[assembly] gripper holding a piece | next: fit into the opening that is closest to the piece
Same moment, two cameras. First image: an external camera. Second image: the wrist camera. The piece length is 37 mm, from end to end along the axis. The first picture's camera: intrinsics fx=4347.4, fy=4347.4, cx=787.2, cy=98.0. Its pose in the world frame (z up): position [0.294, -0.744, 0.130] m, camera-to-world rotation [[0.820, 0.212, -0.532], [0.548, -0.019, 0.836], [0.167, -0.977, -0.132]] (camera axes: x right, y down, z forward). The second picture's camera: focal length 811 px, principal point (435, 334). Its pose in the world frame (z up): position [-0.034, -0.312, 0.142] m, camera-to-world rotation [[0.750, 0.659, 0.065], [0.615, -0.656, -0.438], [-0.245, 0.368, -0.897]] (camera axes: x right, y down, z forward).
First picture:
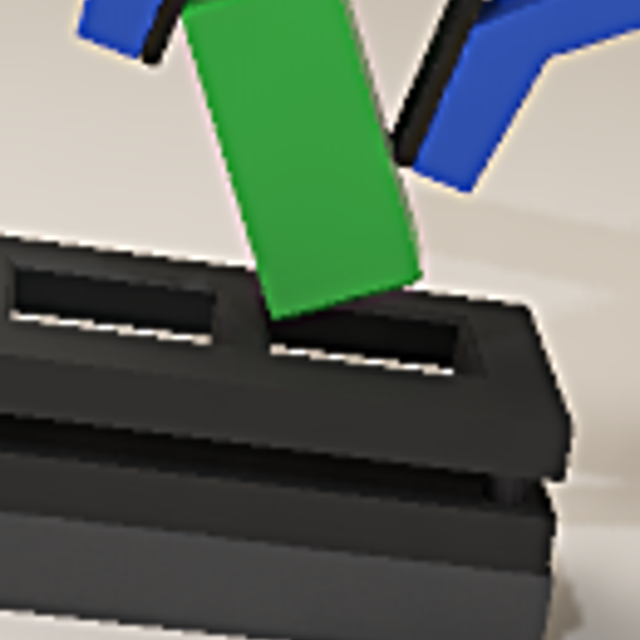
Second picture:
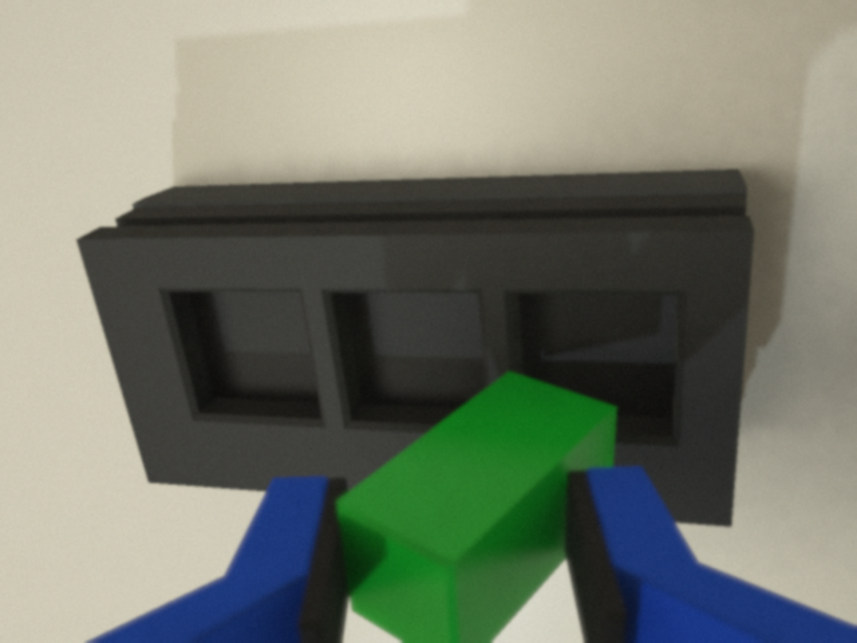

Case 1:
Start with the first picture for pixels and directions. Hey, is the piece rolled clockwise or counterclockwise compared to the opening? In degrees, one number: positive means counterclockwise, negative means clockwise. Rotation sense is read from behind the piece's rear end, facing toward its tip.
-3
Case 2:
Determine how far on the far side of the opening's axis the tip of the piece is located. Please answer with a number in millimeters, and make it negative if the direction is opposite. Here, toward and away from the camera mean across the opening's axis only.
-7.6
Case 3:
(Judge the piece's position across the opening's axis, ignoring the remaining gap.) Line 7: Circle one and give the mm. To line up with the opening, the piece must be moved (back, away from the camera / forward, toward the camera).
Back, away from the camera, 7.6 mm
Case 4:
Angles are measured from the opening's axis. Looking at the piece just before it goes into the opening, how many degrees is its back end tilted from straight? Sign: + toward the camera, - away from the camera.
+3°
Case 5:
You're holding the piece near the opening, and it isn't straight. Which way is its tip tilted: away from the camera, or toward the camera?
away
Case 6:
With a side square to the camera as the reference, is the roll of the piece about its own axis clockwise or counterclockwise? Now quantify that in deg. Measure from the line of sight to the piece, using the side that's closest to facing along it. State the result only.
clockwise, 4 deg
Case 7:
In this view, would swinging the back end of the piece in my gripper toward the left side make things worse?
Yes
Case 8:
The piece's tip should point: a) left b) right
a
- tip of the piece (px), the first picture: (348, 281)
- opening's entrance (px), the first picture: (369, 332)
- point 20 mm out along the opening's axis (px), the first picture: (397, 165)
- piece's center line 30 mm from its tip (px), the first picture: (274, 32)
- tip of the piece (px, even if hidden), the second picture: (562, 436)
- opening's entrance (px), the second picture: (593, 369)
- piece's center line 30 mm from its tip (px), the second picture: (432, 556)
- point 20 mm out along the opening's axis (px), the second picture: (582, 443)
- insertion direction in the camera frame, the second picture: [0.24, -0.43, 0.87]
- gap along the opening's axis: 7.6 mm
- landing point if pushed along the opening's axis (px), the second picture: (567, 409)
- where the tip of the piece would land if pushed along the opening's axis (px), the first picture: (337, 345)
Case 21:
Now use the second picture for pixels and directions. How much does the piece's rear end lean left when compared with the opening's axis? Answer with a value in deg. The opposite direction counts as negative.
25
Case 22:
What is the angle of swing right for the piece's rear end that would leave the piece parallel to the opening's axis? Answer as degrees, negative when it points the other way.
25
